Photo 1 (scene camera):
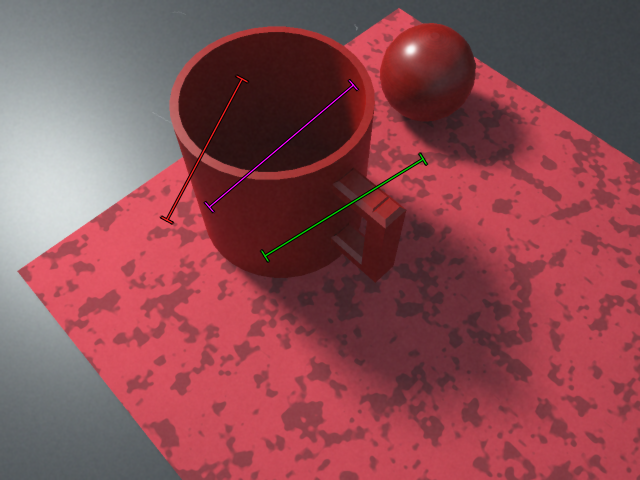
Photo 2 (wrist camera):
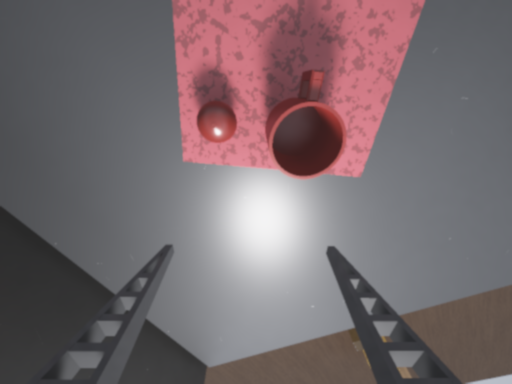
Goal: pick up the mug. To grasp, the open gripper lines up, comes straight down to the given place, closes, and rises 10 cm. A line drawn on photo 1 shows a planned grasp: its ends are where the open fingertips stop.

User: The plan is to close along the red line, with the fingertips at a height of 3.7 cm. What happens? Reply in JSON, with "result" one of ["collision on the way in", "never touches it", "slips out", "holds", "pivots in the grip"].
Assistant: {"result": "slips out"}

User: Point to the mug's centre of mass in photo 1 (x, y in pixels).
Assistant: (288, 174)
